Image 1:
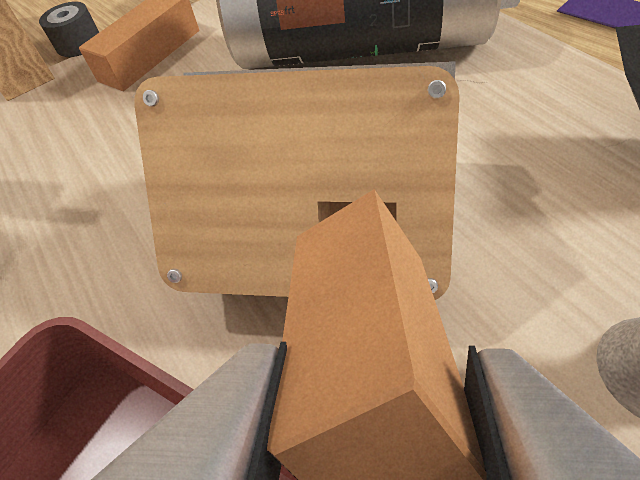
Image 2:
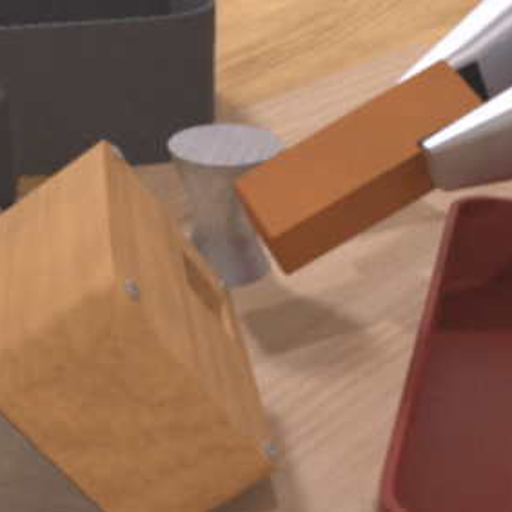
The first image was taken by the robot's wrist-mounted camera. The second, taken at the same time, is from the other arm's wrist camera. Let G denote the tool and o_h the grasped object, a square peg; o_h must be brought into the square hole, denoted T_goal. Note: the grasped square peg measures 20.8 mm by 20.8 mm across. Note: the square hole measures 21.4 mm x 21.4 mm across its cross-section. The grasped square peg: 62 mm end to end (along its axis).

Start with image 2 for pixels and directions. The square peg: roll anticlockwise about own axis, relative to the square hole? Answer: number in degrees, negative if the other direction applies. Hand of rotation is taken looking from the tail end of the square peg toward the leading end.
31

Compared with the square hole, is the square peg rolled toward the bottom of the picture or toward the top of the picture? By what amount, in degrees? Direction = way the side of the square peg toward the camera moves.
31° down

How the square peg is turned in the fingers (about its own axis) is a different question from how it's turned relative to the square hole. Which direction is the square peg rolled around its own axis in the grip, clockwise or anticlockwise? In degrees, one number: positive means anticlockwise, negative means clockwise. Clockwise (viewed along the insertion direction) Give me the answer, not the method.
31

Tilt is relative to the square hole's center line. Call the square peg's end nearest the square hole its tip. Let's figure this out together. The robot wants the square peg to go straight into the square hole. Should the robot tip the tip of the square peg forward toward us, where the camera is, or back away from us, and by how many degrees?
Back away from us, 11 degrees.

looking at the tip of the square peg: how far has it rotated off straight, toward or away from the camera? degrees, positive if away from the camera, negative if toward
-11°

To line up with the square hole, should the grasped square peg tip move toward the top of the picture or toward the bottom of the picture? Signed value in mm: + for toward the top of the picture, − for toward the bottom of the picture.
-6.1

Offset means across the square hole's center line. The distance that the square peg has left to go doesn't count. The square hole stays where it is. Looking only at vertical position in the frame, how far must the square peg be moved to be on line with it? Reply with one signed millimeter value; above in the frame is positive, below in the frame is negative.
-6.1 mm

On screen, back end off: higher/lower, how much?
Lower, 3°
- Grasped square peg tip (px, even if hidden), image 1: [359, 246]
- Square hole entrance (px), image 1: [356, 239]
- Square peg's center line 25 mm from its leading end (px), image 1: [365, 305]
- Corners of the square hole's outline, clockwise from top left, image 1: [317, 201], [396, 202], [395, 276], [320, 274]
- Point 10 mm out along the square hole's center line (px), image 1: [352, 251]
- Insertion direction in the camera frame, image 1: [0.18, -0.31, 0.93]
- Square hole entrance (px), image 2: [206, 292]
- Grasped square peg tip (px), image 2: [259, 230]
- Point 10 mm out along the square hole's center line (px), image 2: [237, 272]
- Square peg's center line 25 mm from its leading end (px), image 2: [342, 181]
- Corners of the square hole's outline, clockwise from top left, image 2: [179, 246], [223, 300], [234, 340], [187, 284]
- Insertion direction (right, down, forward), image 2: [-0.81, 0.53, 0.25]
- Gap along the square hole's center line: 20.9 mm
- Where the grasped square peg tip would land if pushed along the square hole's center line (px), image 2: [194, 273]
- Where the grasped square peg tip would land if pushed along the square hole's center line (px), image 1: [367, 221]

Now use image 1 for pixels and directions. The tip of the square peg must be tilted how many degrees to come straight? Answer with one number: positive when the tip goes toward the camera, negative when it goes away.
-5°

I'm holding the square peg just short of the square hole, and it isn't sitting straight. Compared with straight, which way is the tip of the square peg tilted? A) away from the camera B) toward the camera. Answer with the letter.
B
